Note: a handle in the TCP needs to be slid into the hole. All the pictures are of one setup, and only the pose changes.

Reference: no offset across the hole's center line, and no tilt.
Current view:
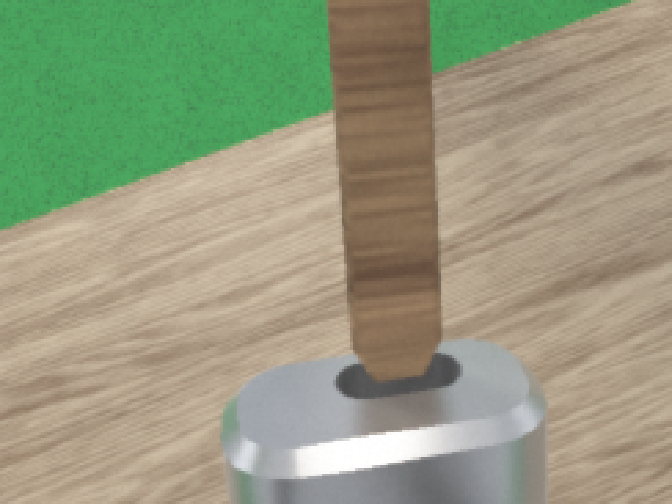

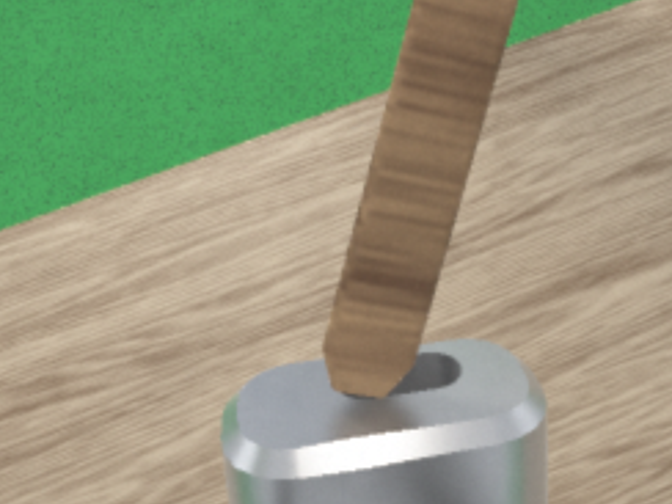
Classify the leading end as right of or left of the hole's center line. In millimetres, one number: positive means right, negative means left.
-4.3
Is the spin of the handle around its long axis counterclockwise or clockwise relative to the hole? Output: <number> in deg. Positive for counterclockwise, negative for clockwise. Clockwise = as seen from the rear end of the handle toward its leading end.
0
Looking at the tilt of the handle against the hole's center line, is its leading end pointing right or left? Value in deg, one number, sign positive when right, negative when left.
-18
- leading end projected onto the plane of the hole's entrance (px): (359, 399)

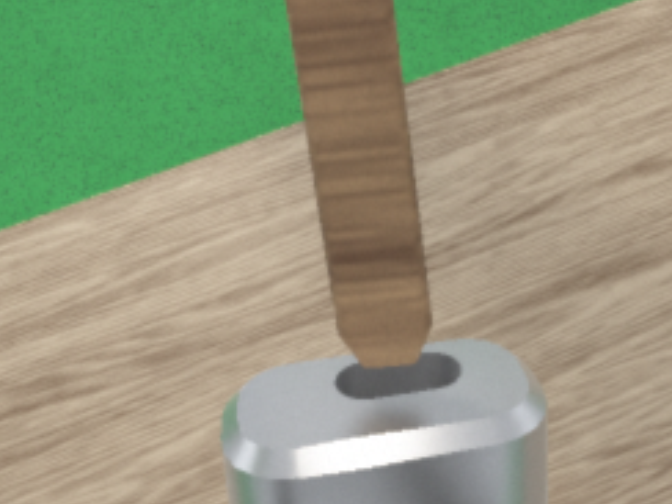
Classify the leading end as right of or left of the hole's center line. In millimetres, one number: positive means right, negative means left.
-0.9
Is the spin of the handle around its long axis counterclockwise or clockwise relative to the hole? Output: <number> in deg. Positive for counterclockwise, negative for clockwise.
-13
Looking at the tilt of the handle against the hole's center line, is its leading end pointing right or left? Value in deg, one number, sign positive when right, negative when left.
4
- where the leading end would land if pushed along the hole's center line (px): (391, 389)

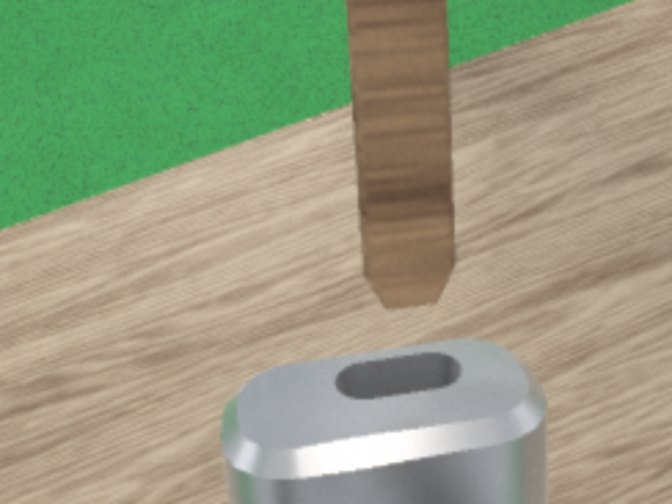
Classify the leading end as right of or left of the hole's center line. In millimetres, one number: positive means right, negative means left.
1.7
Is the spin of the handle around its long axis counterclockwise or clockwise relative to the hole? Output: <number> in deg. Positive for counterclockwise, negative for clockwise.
0
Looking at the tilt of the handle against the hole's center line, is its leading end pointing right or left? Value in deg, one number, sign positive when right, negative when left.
0
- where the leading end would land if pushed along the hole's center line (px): (414, 370)

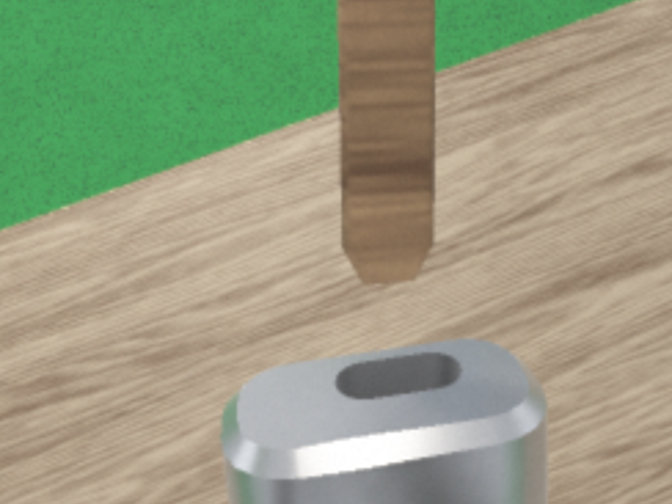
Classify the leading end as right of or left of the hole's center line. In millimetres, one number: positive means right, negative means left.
-0.5
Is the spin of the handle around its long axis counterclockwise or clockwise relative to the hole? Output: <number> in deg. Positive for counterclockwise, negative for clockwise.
1
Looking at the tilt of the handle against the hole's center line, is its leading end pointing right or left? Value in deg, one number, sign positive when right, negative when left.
-3
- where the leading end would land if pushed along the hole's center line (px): (393, 364)

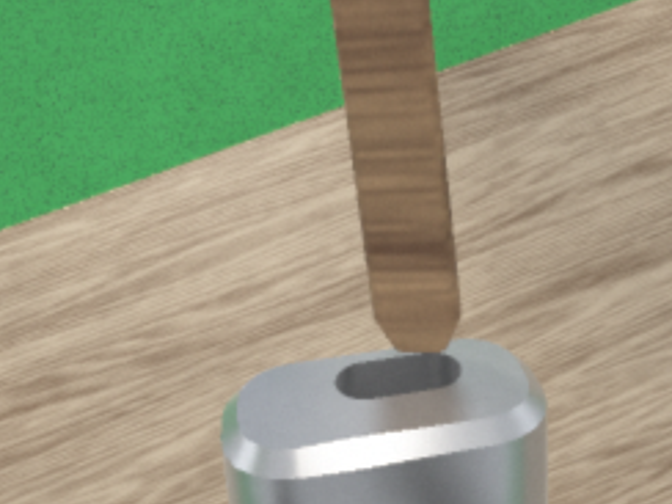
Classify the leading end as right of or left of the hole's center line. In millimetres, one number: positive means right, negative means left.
2.6
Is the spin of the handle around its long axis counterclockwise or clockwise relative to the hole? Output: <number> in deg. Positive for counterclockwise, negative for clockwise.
-21
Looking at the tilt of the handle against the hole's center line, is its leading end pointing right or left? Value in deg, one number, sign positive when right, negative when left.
4
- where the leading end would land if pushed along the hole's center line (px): (421, 356)

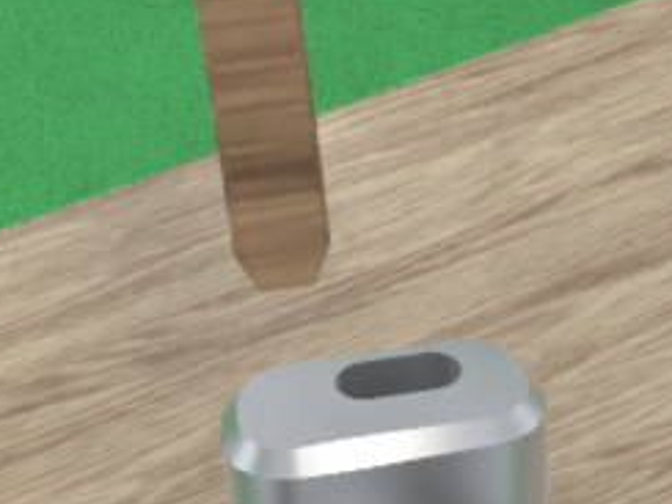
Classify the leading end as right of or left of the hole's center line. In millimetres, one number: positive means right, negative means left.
-10.9
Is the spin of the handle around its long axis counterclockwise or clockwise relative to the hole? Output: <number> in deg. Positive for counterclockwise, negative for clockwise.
-1
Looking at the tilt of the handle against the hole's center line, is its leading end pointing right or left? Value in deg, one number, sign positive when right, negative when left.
3
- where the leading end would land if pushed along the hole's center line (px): (297, 385)

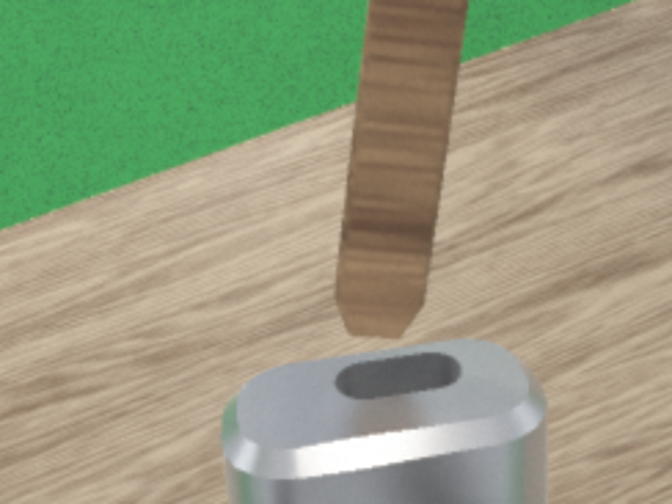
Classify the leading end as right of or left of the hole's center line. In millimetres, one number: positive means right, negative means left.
-2.3
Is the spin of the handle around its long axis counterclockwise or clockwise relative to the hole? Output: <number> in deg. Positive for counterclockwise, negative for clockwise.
-5
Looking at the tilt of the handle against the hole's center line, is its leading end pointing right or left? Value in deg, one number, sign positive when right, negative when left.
-10
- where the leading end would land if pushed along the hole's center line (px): (376, 368)
